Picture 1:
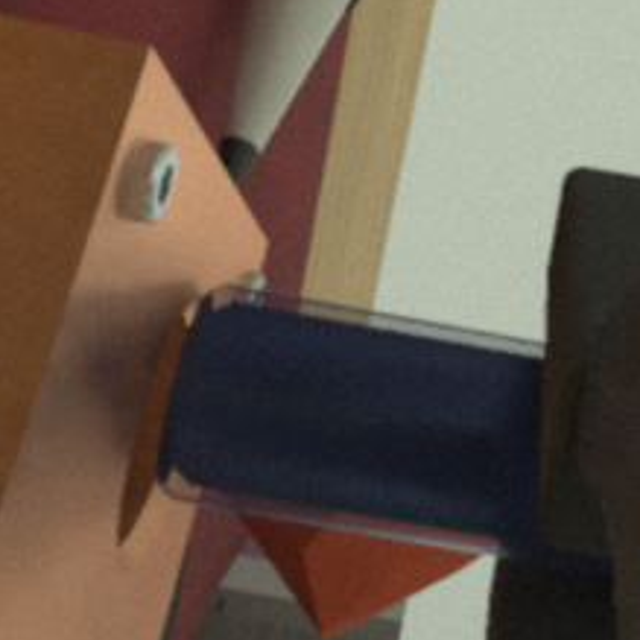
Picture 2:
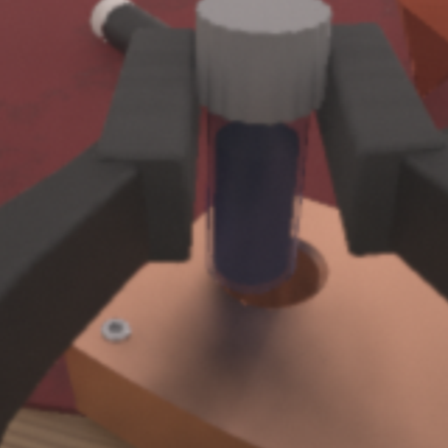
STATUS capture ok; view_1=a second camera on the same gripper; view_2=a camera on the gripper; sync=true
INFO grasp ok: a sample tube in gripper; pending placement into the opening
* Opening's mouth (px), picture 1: [167, 430]
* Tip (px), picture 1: [186, 386]
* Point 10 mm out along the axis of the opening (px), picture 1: [315, 459]
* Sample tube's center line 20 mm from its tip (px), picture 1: [484, 439]
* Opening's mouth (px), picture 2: [272, 268]
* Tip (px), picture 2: [250, 266]
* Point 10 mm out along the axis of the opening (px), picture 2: [275, 223]
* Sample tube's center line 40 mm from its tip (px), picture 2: [262, 35]
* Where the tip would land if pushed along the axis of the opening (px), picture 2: [249, 269]
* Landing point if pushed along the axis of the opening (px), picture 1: [174, 384]

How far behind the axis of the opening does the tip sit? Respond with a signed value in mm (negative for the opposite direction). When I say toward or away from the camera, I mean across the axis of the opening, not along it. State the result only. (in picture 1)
-2

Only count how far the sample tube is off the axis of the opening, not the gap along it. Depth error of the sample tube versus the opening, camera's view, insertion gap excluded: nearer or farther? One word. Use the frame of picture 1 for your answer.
nearer

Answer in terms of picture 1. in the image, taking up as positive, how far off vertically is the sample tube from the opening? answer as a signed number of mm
+3 mm

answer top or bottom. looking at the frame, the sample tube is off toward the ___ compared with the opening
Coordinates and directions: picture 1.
top

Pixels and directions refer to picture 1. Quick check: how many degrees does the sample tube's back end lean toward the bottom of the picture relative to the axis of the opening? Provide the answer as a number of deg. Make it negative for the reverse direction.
-1

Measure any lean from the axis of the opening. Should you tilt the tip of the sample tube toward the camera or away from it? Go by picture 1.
away

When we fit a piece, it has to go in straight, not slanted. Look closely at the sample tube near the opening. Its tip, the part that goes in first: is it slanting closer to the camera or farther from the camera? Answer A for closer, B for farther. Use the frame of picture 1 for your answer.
A

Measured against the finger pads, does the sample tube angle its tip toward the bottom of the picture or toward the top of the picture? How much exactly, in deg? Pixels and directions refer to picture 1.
Up, 2°
